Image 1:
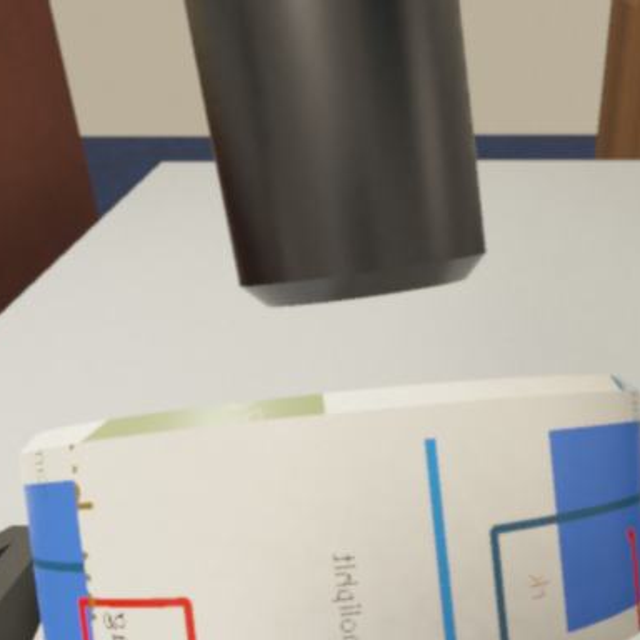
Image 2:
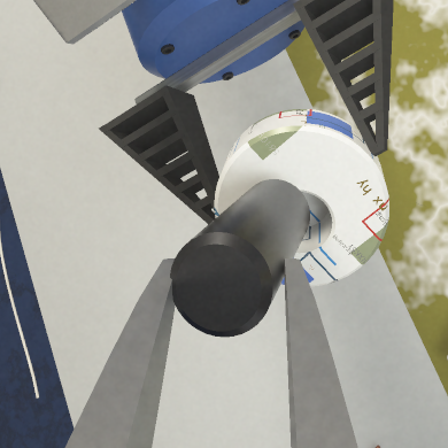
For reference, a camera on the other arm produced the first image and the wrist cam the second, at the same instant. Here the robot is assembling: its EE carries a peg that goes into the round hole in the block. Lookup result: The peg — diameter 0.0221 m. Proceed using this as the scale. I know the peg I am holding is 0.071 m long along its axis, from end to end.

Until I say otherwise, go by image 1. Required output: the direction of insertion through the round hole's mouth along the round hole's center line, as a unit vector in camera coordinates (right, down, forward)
[0.10, 0.99, 0.06]
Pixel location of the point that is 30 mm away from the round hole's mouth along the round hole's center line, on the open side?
(343, 115)
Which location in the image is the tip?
(367, 291)
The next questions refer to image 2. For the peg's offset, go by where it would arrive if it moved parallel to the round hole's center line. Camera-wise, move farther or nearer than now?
Farther
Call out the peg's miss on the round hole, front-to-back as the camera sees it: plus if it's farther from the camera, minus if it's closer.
-7.8 mm
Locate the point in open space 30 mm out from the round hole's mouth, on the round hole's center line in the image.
(295, 270)
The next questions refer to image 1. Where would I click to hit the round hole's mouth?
(375, 409)
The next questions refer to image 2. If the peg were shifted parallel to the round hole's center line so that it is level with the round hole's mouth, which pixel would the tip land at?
(277, 199)
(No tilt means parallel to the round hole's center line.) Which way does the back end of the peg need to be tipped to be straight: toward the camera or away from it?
The back end needs to be tipped away from the camera.
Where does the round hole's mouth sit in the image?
(298, 224)
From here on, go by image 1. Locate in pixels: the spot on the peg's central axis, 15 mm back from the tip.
(340, 111)
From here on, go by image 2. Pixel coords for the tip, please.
(275, 213)
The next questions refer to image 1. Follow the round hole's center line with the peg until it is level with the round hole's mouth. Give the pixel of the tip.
(379, 403)
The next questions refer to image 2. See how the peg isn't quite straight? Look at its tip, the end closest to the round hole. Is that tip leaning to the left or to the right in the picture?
Right
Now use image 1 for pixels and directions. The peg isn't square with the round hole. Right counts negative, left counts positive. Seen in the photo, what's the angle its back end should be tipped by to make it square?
-3°
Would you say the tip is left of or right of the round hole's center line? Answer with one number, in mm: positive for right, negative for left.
+0.4
